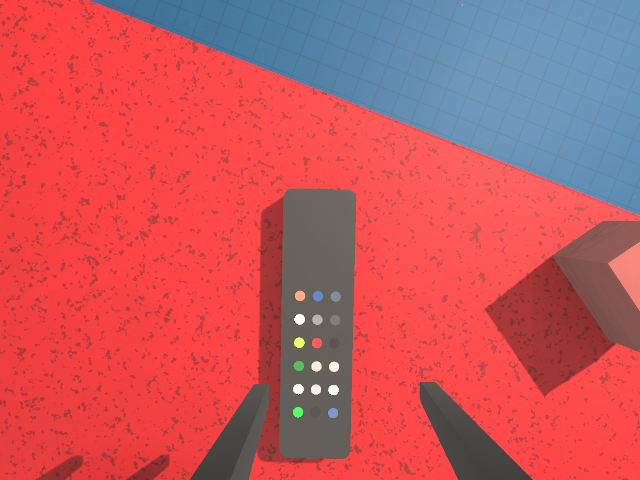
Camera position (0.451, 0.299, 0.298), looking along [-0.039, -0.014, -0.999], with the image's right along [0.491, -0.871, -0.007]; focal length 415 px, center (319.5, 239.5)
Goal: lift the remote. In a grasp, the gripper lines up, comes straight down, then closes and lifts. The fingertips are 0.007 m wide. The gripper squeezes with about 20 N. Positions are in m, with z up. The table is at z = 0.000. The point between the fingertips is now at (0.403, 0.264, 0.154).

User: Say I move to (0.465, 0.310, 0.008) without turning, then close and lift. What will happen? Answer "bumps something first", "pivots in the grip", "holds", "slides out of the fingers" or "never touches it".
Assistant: holds

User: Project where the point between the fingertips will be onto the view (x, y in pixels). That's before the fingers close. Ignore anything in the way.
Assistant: (319, 197)
